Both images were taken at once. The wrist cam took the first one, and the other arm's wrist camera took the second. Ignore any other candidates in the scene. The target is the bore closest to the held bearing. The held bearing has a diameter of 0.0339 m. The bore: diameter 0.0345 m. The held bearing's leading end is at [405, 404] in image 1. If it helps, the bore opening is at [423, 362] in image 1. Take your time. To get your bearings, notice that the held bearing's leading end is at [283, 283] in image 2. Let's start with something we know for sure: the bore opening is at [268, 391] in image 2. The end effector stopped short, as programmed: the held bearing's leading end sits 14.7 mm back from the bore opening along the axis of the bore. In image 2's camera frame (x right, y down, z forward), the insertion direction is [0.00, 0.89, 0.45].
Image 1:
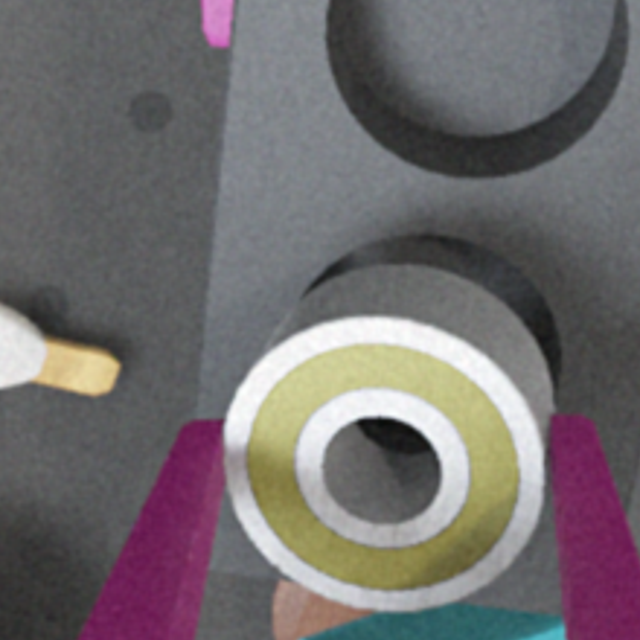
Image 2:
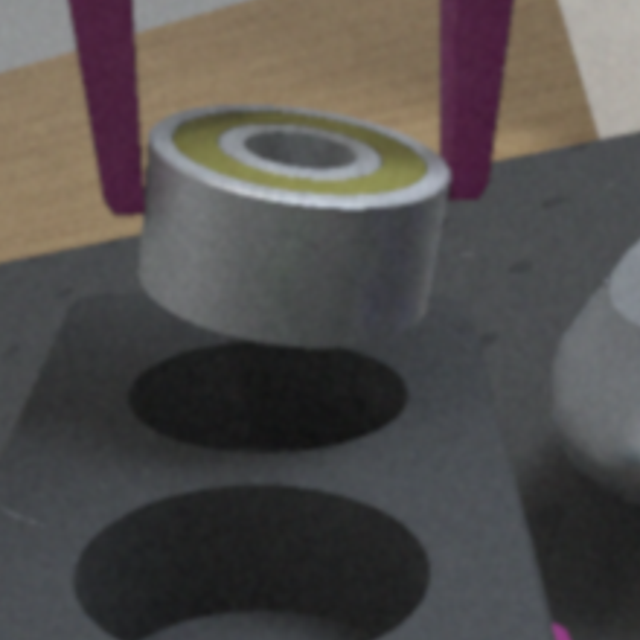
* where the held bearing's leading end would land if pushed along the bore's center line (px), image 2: [285, 398]
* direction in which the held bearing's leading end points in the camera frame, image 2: [-0.13, 0.86, 0.49]
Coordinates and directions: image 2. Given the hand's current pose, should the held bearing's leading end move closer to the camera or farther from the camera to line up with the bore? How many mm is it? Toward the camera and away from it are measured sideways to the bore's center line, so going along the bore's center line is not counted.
farther, 2.1 mm
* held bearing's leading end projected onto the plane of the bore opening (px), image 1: [409, 345]
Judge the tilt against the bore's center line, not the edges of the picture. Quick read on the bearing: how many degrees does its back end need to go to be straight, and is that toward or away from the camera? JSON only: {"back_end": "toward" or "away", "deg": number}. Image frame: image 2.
{"back_end": "away", "deg": 3}
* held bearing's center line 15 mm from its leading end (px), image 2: [299, 159]
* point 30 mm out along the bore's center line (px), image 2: [264, 149]
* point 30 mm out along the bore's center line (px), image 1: [417, 495]
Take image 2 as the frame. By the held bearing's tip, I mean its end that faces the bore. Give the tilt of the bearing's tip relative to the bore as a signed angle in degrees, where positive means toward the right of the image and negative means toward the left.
-7°
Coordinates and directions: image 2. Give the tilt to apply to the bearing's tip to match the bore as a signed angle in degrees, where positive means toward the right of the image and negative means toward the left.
+7°
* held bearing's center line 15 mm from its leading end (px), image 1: [383, 465]
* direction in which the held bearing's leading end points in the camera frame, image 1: [0.10, -0.31, 0.94]
